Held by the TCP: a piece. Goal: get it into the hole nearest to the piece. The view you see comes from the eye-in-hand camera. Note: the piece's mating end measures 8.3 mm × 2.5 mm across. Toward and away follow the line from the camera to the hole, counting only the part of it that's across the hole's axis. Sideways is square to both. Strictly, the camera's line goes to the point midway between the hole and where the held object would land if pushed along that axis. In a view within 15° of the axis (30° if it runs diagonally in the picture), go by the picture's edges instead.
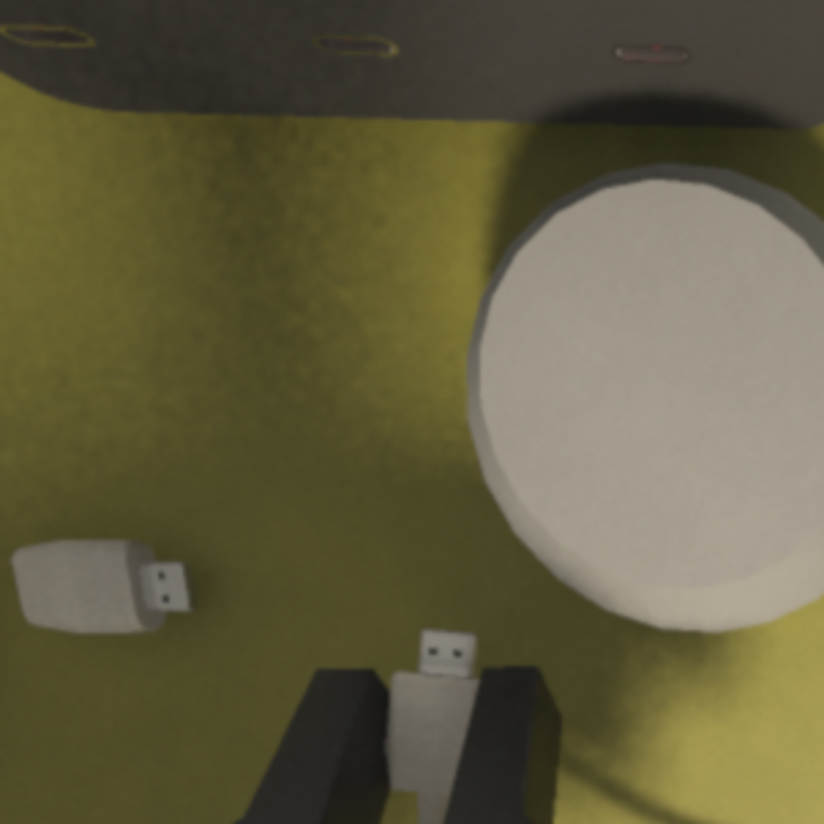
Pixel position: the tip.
(450, 631)
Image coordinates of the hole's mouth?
(355, 45)
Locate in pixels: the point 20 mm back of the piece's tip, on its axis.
(439, 760)
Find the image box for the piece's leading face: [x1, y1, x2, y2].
[422, 628, 478, 634]
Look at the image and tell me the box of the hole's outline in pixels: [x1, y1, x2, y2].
[317, 37, 393, 52]
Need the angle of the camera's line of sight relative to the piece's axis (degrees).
87°
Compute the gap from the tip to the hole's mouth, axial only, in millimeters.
73.6 mm
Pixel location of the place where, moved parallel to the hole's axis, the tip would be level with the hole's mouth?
(389, 85)
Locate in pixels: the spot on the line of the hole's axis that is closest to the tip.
(426, 639)
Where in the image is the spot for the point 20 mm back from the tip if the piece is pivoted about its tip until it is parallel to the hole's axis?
(464, 756)
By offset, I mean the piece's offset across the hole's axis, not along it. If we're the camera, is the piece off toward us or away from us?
away from us
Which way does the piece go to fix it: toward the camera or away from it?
Toward the camera, 9.1 mm.
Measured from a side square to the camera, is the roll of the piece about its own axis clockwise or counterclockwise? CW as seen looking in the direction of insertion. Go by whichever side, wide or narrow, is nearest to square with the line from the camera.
Counterclockwise
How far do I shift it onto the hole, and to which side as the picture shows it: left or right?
3.3 mm to the left
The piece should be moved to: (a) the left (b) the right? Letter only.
a
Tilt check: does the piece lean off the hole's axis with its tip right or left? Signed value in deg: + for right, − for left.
10
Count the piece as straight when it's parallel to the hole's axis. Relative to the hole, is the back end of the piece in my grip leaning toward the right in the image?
No
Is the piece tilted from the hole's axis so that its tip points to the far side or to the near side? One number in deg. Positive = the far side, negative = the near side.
9
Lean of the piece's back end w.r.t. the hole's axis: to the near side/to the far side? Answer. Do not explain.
Near side
